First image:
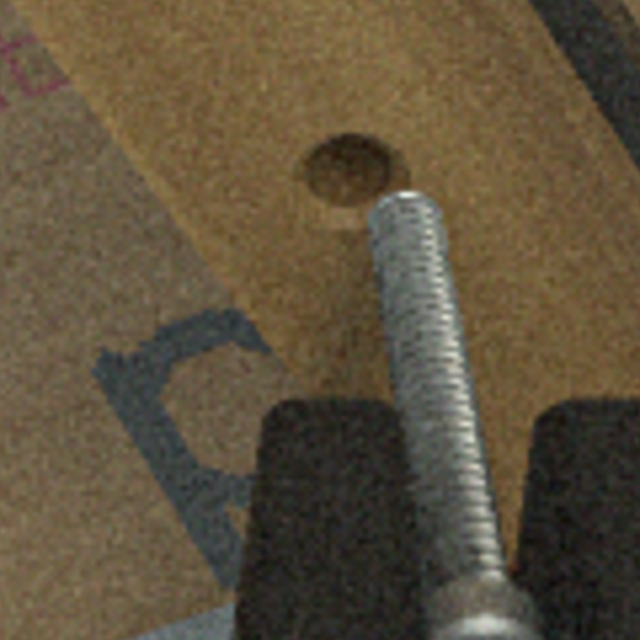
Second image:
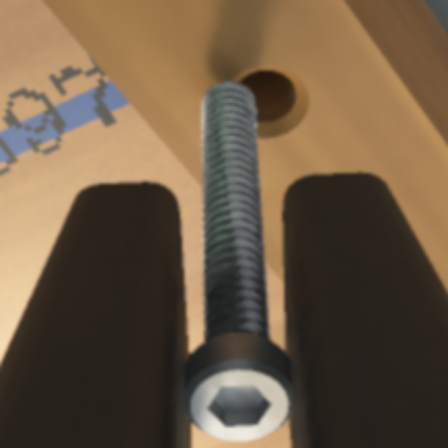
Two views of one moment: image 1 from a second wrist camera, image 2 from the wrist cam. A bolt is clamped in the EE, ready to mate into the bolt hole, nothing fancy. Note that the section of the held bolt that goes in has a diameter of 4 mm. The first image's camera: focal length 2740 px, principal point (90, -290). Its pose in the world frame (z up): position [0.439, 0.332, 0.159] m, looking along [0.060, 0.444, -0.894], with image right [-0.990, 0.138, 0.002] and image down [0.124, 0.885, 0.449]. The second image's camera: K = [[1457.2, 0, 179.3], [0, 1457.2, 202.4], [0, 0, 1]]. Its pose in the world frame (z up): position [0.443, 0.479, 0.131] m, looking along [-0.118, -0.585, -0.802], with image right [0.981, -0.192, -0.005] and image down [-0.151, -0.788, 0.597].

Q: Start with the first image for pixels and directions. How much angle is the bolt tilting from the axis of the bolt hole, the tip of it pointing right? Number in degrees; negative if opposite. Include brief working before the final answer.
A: Tip at (404, 218)
20 mm back along its center line: (450, 487)
If it were straight, that would be at (449, 484)
The difference has a component of 0.3 px right
At about 21.76 px/mm, that's 0.3 / 21.76 = 0.0 mm
Its back end leans asin(0.0 / 20) = 0° that way
So: 0
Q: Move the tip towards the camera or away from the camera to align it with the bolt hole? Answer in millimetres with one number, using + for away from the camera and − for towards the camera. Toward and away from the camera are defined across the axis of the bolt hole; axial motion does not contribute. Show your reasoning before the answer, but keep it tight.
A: The first image: tip at (404, 218), bolt hole at (350, 181)
The second image: tip at (228, 102), bolt hole at (265, 102)
Let g be the gap along the axis, d the offset away from the first image's camera, and s the offset to the right in the first image
s ≈ 2.5 mm
In the first image it looks 2.3 mm out along the axis: 0.6 g + 0.8 d - 0.01 s = 2.3
In the second image it looks -0.2 mm out along the axis: 0.54 g - 0.83 d + 0.11 s = -0.2
Solving: g = 1.7 mm, d = 1.7 mm
So: -1.7
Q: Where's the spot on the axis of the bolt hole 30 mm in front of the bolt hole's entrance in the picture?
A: (410, 599)
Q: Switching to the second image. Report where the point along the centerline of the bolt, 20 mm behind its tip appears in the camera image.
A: (234, 276)
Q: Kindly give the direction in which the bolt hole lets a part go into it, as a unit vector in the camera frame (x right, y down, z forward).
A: [0.00, -0.60, 0.80]
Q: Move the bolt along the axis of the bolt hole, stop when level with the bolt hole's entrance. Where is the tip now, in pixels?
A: (227, 90)
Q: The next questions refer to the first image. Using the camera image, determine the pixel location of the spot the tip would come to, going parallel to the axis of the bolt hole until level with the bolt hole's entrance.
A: (401, 199)
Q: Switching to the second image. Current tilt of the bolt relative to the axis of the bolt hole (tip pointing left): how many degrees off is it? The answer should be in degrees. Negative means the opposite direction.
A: 0
